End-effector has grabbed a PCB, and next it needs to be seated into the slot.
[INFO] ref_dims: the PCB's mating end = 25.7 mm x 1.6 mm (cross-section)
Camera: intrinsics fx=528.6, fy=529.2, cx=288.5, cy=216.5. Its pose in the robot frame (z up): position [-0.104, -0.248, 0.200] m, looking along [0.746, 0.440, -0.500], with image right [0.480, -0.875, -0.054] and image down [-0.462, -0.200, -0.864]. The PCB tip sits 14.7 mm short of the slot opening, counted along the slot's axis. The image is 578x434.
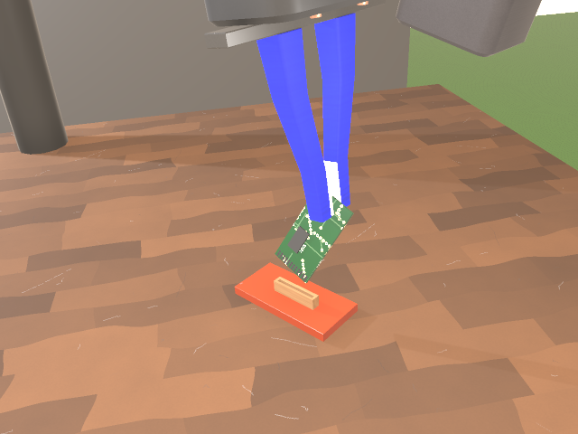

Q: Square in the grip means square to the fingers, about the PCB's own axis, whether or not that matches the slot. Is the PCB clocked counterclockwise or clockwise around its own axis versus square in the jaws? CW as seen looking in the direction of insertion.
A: clockwise

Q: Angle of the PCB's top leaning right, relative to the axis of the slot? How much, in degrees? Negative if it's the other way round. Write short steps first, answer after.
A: Tip at (290, 268)
30 mm back along its center line: (318, 225)
If it were straight, that would be at (287, 222)
The difference has a component of 30.7 px right
At about 1.87 px/mm, that's 30.7 / 1.87 = 16.4 mm
Its top leans asin(16.4 / 30) = 33° that way, so its tip points left
=> 33

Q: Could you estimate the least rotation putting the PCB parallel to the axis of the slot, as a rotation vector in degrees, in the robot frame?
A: [-26, -22, 0]

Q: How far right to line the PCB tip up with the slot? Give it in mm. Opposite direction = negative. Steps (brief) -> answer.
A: Tip at (290, 268), slot at (295, 287)
Gap along the axis ≈ 14.7 mm
Pushed straight in, it lands at (291, 289)
Its miss has a component of 3.9 px left
Scale that way ≈ 1.74 px/mm
Offset = 3.9 / 1.74 = 2.2 mm
=> 2.2

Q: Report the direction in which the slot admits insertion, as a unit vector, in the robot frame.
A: [0.00, 0.00, -1.00]

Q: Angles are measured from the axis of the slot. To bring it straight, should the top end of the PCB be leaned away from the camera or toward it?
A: Lean it 7 degrees toward the camera.

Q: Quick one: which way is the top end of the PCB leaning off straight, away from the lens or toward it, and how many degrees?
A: Away from the lens, 7°
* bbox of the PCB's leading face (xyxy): [274, 253, 306, 283]
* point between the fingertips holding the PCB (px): (330, 211)
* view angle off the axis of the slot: 52°
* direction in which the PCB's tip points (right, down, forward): [-0.50, 0.80, 0.33]
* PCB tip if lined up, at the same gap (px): (294, 267)
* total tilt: 34°
